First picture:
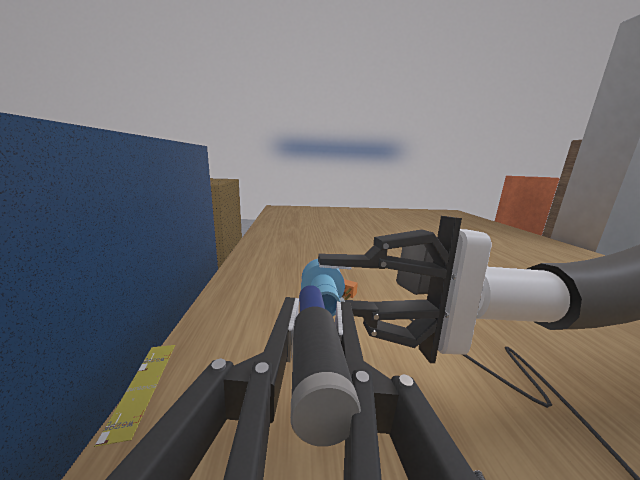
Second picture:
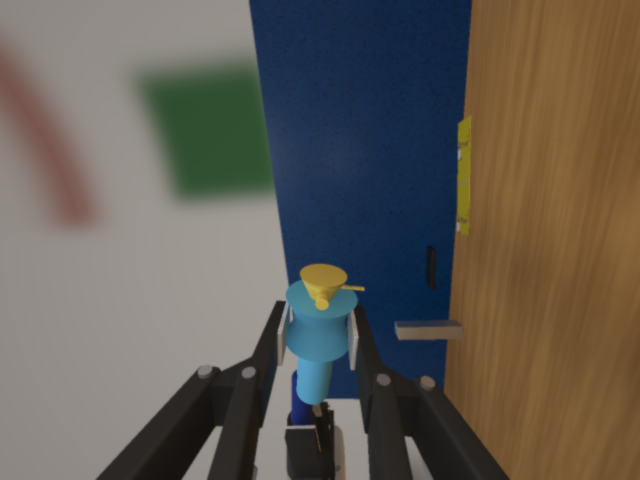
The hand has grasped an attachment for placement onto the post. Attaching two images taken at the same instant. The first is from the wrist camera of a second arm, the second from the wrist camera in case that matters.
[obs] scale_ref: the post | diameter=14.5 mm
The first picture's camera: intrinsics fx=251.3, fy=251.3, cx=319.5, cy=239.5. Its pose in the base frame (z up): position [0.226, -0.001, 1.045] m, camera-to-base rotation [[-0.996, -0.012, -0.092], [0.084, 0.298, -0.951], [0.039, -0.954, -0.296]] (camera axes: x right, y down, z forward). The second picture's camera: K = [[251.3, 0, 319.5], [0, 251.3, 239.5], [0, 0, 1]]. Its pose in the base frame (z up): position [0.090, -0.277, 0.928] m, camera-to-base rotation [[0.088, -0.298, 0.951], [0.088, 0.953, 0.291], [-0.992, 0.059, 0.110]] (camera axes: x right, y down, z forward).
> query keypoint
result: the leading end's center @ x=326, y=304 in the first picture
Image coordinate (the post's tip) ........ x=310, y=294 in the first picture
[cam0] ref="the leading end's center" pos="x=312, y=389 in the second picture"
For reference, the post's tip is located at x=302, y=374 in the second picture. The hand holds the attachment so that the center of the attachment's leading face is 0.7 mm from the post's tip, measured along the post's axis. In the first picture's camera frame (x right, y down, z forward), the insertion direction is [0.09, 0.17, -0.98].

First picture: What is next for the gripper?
Swing the attachment's rear end 3° closer to the camera, pivoting on its leading end. Move the attachment 9 mm left and 10 mm closer to the camera. Then slide it straight on.
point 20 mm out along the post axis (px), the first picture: x=308, y=284
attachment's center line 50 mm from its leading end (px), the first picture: x=322, y=282
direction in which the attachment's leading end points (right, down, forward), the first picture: [0.05, 0.13, -0.99]
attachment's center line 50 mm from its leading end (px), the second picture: x=319, y=321
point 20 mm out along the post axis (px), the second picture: x=303, y=349
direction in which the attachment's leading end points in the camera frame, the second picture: [-0.08, 0.93, 0.35]
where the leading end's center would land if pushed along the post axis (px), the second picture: x=312, y=390
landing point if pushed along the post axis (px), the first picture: x=326, y=305

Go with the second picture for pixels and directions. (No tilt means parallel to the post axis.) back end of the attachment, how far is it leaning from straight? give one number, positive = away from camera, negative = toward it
-3°

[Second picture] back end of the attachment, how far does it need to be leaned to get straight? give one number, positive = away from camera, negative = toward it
+3°
